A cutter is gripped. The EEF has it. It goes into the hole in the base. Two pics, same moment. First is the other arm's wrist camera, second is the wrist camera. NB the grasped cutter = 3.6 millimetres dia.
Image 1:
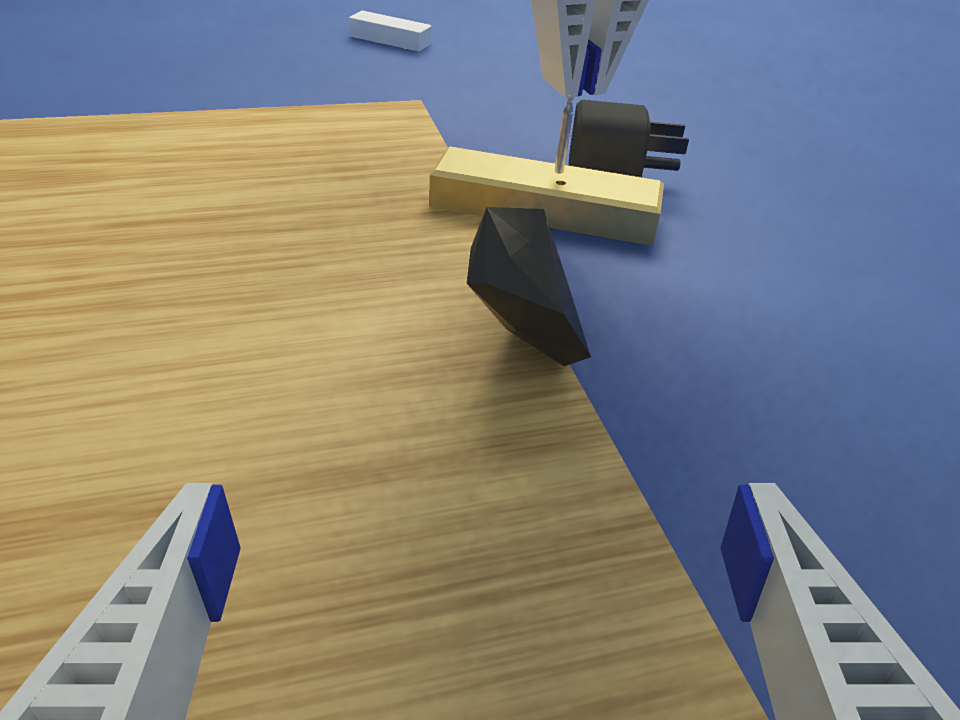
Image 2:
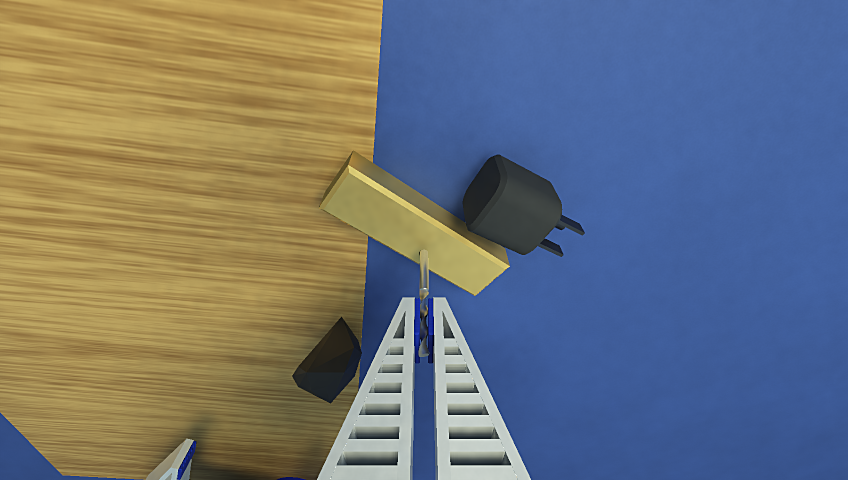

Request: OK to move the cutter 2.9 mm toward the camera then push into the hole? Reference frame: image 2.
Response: No. That move goes the wrong way. Shift the cutter 2.9 mm away from the camera. Then push it straight in.
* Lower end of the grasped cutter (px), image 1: x=558, y=172
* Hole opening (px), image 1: x=561, y=182
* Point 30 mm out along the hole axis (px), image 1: x=572, y=103
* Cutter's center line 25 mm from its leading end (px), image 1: x=568, y=106
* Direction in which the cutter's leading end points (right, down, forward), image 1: [-0.07, 0.76, 0.65]
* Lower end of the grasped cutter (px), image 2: x=424, y=252
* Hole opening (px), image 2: x=423, y=253
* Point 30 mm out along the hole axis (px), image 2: x=423, y=303
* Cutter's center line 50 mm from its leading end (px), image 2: x=423, y=351
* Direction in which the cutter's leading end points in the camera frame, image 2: [0.00, -0.62, 0.78]
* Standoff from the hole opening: 2.8 mm
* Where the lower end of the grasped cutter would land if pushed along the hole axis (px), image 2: x=424, y=248
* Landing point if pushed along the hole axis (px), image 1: x=558, y=179
